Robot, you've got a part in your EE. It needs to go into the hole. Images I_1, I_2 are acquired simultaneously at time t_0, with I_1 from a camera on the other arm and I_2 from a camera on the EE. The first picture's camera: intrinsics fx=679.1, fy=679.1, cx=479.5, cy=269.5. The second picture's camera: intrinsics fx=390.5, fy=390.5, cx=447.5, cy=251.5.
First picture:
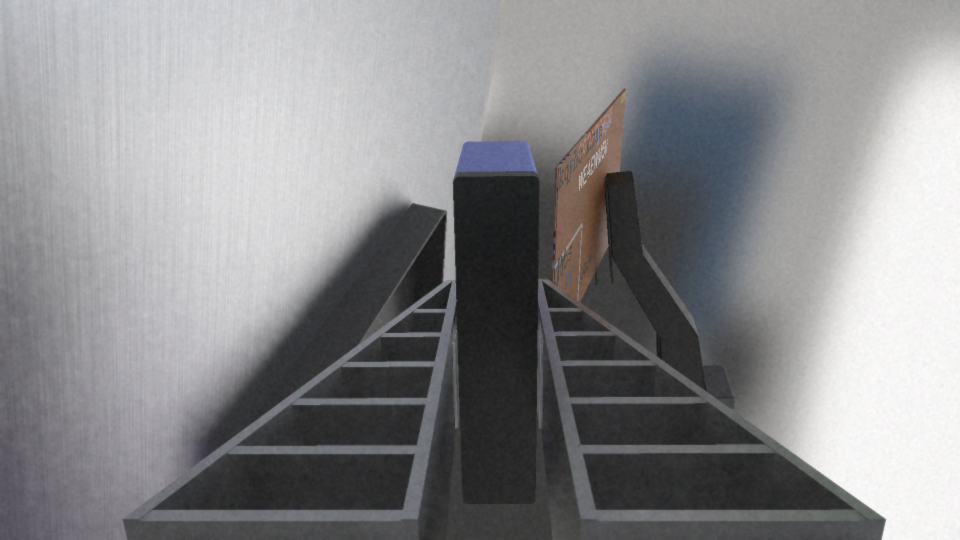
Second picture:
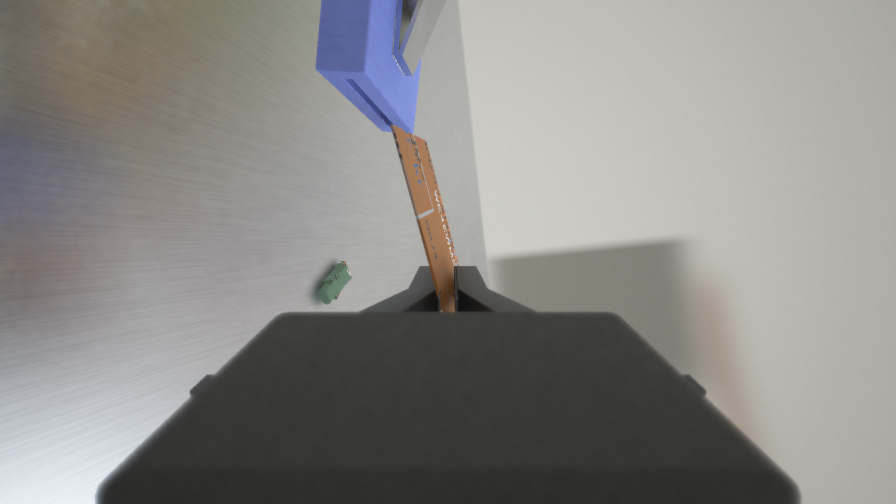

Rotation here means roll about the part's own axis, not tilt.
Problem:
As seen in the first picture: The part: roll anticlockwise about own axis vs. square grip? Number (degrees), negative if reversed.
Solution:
-8

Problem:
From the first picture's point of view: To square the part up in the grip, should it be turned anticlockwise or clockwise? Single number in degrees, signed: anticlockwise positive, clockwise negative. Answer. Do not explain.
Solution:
8

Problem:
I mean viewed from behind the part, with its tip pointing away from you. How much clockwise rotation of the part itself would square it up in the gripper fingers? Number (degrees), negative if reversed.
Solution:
8
